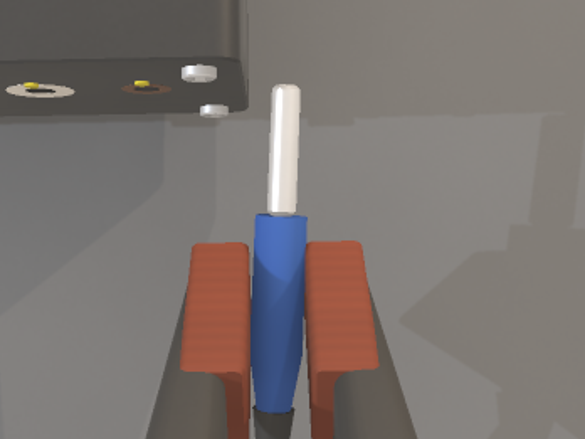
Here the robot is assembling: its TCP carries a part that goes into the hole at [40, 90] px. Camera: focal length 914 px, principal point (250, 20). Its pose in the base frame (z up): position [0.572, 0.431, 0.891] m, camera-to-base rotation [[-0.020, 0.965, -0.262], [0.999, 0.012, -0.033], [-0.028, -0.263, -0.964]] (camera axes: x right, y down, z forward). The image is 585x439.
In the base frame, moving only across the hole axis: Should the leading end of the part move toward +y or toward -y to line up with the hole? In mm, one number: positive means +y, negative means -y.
-35

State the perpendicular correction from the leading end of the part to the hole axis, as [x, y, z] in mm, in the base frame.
[1.2, -35.4, -2.4]

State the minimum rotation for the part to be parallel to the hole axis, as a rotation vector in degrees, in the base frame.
[0, -6, 4]

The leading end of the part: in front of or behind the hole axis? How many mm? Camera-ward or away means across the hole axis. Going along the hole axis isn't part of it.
in front, 7 mm

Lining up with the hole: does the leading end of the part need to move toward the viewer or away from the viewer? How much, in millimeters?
away, 7 mm

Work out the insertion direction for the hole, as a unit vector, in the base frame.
[-1.00, -0.03, 0.00]

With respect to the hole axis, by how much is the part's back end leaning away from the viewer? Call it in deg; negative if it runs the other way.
7

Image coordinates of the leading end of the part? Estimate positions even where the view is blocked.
(286, 85)

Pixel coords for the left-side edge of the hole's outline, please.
(25, 90)

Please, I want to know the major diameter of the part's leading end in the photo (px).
20 px

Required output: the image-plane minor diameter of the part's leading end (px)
2 px

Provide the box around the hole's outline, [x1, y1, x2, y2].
[24, 87, 56, 93]

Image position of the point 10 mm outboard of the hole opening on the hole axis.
(37, 160)

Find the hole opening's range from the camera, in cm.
13.6 cm

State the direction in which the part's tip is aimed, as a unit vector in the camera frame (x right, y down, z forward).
[0.05, -0.99, 0.15]

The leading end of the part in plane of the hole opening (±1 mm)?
yes

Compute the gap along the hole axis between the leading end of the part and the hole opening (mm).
0 mm

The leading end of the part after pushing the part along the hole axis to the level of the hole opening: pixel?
(286, 83)

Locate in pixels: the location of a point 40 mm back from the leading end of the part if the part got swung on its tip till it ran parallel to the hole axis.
(293, 389)

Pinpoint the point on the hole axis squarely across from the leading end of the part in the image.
(40, 93)
